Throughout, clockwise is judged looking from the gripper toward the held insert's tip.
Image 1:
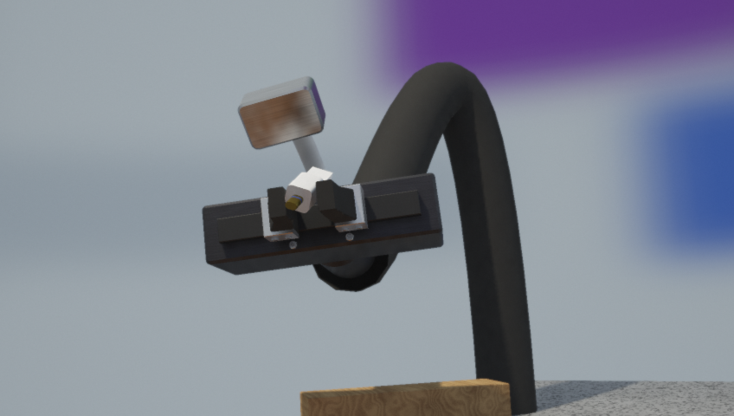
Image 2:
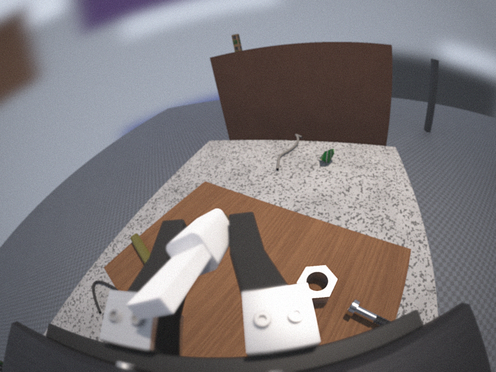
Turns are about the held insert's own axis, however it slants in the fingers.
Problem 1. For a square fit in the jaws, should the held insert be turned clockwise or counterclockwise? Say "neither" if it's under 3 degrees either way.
Clockwise

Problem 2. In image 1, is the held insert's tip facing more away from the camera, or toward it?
Toward

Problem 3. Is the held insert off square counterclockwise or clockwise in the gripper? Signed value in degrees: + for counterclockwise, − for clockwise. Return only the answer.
23
